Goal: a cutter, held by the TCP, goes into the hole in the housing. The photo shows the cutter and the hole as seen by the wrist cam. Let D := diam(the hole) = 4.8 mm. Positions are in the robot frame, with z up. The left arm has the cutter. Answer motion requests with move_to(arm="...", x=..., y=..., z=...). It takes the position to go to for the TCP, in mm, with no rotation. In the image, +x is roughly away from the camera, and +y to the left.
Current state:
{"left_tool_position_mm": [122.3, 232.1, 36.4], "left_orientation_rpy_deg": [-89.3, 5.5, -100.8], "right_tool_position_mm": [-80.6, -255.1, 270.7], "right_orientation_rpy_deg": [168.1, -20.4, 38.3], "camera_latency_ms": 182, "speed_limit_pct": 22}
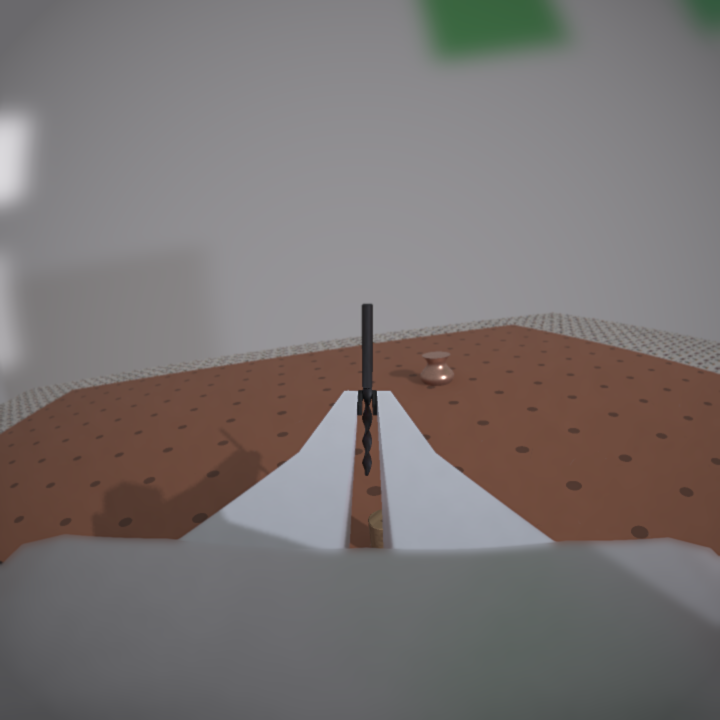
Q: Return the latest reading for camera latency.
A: 182 ms
